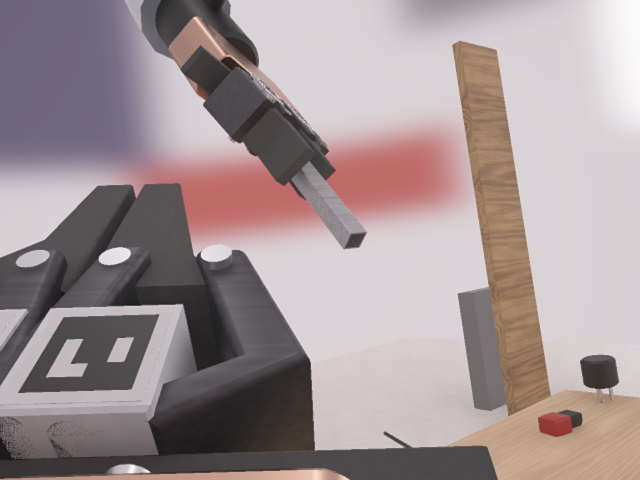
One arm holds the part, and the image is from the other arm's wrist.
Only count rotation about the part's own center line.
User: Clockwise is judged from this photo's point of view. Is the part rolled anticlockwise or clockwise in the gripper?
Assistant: anticlockwise
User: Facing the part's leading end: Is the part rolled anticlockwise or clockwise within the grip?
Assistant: anticlockwise
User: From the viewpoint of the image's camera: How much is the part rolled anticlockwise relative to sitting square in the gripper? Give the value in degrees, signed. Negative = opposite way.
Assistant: 30
